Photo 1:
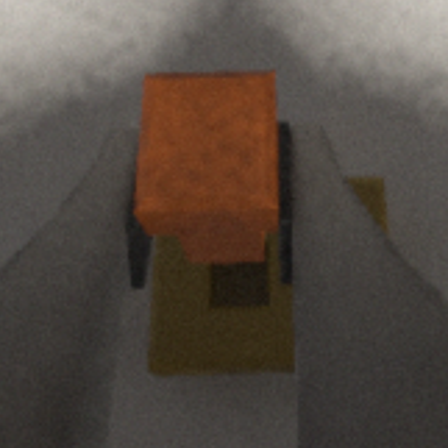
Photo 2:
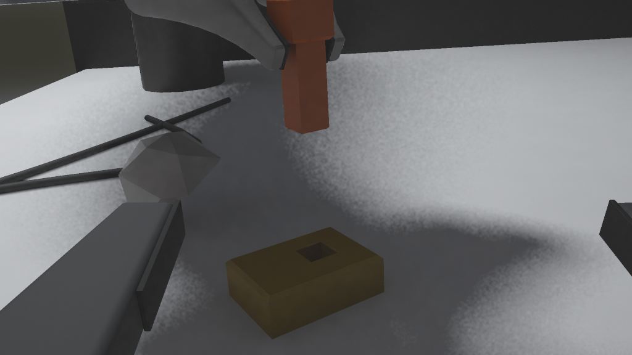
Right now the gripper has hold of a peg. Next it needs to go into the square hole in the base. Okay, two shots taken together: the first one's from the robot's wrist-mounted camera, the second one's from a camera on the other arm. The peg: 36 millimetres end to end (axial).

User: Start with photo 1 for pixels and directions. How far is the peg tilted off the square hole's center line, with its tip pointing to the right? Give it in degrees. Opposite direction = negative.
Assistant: 0
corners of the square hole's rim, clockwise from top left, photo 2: (295, 249), (320, 240), (337, 251), (311, 261)
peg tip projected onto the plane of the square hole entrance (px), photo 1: (241, 278)
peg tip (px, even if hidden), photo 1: (228, 223)
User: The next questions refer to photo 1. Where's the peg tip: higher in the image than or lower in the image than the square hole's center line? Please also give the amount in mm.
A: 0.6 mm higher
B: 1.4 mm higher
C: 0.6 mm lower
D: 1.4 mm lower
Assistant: C
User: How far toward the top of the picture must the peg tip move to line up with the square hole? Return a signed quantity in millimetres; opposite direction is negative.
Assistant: 0.6
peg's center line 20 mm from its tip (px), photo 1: (218, 180)
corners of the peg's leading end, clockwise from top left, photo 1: (197, 190), (260, 189), (260, 257), (195, 259)
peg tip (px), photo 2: (307, 128)
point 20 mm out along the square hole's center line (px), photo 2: (312, 189)
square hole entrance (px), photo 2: (316, 250)
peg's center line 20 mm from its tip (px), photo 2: (302, 56)
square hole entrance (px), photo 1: (239, 274)
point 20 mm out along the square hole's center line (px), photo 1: (233, 248)
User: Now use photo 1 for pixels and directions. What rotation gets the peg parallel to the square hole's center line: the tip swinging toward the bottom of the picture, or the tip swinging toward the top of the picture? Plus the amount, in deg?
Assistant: 0 degrees
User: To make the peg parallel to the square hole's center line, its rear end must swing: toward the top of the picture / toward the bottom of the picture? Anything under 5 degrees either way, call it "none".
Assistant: none
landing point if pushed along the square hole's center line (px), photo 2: (314, 250)
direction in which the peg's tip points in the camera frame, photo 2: [0.05, 0.94, 0.34]
